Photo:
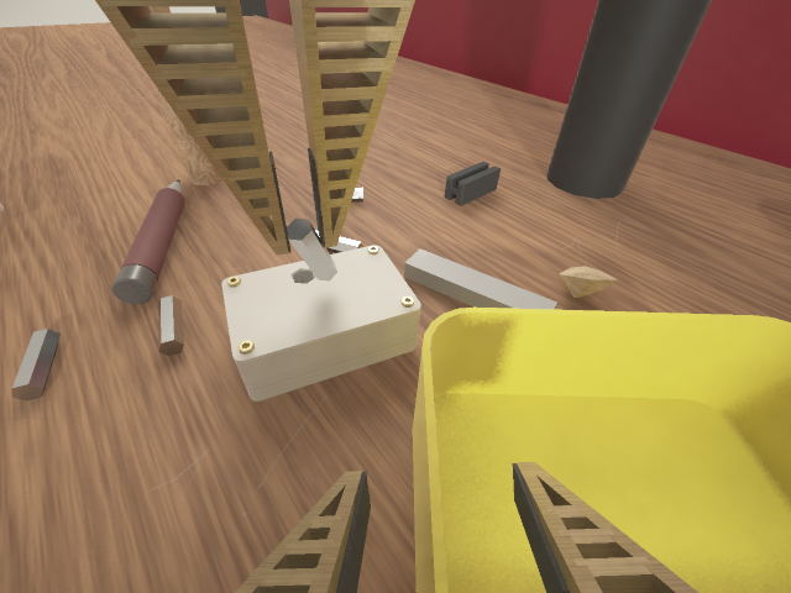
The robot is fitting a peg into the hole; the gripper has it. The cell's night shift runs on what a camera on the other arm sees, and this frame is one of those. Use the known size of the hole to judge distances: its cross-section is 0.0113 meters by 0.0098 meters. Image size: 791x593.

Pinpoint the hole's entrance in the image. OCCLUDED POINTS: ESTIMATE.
(303, 275)
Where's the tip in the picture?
(326, 271)
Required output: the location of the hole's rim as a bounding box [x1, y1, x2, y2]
[292, 269, 314, 282]
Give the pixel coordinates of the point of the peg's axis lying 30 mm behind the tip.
(301, 233)
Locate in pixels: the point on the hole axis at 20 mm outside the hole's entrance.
(297, 240)
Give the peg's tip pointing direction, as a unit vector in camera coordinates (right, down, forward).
[0.15, 0.41, 0.90]
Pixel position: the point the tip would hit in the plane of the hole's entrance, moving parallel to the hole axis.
(328, 286)
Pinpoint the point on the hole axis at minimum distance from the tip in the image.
(300, 260)
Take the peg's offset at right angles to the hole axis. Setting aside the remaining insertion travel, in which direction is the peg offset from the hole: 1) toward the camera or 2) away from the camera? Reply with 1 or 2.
1
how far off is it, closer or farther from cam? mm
closer, 10.2 mm
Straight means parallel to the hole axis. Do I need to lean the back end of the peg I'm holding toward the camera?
No.
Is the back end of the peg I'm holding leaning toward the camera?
Yes.
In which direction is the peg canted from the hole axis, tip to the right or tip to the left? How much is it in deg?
Right, 15°
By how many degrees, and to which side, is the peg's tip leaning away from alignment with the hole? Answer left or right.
15 degrees, right
